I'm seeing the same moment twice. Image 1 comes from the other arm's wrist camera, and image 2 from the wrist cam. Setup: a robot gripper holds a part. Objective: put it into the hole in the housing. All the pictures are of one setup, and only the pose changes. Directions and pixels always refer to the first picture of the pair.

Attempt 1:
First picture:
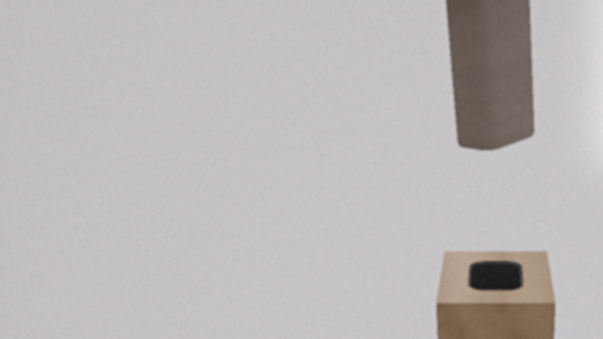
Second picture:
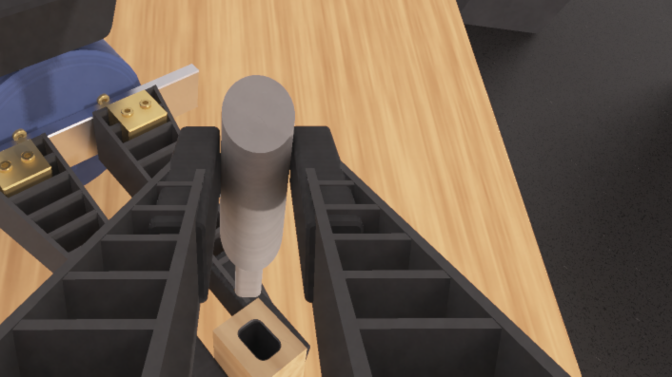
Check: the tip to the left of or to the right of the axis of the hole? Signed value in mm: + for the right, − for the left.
0
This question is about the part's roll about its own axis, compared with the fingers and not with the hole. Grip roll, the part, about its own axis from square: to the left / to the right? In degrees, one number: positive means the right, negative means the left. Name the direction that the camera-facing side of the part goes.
0
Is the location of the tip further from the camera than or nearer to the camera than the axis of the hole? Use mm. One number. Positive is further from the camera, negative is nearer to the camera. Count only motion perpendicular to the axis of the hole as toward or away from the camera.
-5

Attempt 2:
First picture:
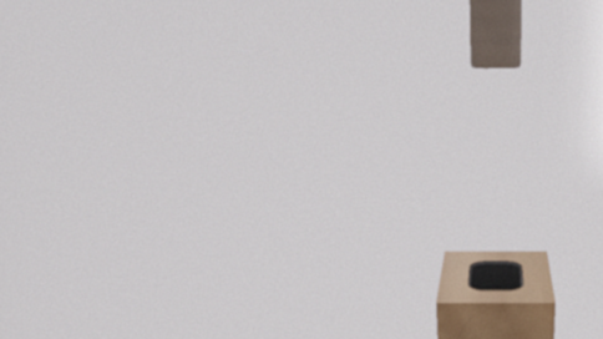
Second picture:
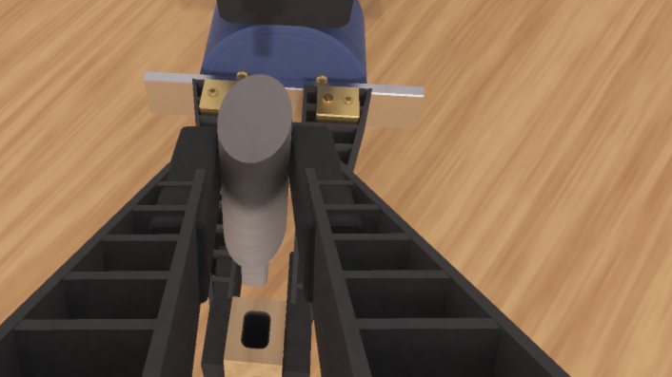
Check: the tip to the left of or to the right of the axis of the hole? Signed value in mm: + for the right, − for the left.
0
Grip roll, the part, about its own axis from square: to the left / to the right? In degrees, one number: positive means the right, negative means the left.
-6
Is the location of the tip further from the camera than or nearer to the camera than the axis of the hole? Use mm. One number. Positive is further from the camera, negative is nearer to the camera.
0

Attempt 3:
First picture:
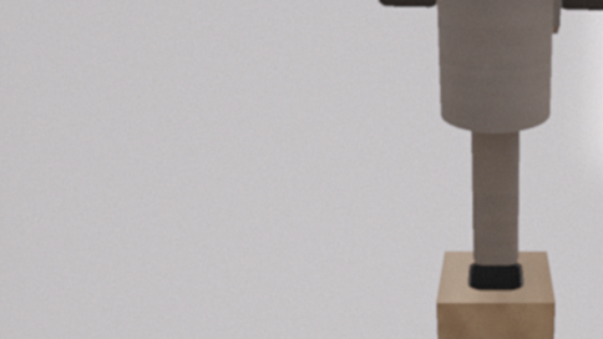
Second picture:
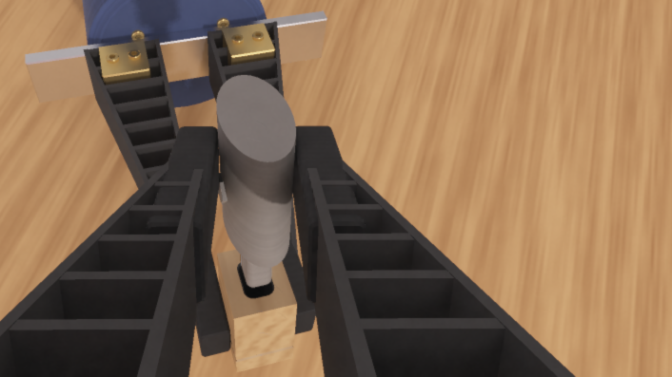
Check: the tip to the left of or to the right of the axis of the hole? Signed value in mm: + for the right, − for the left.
0
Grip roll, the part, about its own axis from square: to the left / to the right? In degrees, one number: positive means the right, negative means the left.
15
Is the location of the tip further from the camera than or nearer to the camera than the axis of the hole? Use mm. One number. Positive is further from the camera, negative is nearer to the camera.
0
